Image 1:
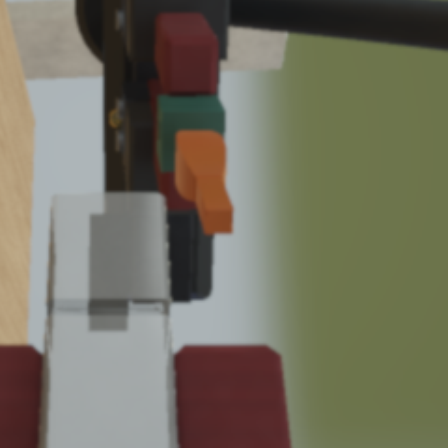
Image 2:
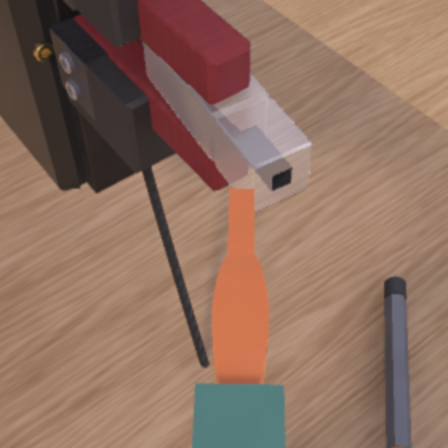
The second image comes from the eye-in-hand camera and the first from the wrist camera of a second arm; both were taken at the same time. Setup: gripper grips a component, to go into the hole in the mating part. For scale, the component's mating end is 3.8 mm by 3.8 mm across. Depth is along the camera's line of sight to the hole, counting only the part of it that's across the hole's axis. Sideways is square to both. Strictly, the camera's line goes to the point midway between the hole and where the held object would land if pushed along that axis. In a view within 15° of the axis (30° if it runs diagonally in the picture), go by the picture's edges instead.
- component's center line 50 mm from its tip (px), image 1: (184, 116)
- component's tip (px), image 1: (219, 222)
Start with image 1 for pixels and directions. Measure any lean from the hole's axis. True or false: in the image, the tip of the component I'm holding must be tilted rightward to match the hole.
False
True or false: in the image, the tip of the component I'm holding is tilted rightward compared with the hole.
True
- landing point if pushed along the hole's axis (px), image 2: (206, 150)
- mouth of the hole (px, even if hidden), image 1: (108, 224)
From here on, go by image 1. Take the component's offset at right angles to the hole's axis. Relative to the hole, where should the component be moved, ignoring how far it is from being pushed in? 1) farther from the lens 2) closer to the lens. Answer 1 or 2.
2
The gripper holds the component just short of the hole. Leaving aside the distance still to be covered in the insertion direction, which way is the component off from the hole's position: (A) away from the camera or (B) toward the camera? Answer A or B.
A
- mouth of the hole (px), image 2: (282, 179)
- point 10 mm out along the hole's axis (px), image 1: (108, 158)
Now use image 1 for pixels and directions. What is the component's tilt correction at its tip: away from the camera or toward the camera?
The tip needs 31° away from the camera.
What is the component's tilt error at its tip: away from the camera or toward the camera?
The tip is off by 31° toward the camera.
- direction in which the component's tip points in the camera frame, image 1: [0.02, 0.32, -0.95]
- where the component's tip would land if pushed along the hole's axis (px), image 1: (226, 293)
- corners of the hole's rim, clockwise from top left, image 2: (272, 176), (292, 167), (291, 183), (271, 191)
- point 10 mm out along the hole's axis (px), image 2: (312, 216)
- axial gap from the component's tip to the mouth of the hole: 11.3 mm
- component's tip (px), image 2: (241, 196)
